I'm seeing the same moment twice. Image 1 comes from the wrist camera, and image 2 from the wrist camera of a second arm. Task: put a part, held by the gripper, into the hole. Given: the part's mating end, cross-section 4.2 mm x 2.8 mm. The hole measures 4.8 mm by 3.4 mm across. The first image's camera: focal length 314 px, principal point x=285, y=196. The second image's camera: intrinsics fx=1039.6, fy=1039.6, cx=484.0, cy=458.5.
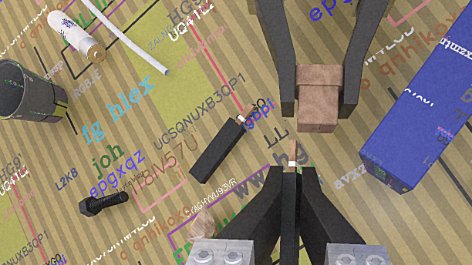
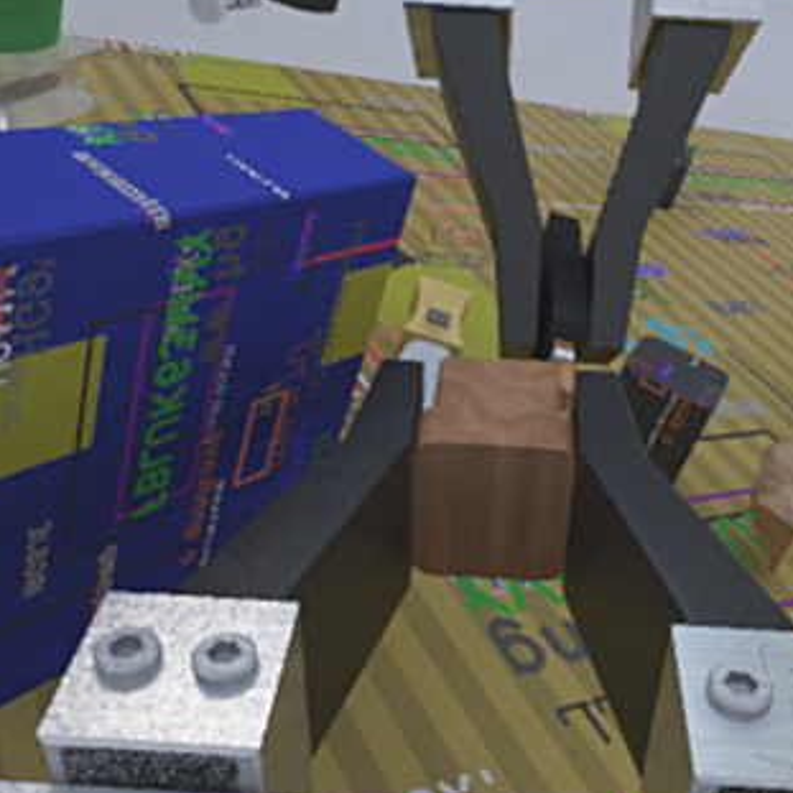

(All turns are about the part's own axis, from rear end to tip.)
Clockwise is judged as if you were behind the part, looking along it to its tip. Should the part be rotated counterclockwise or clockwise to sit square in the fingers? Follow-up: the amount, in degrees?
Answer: clockwise, 13°
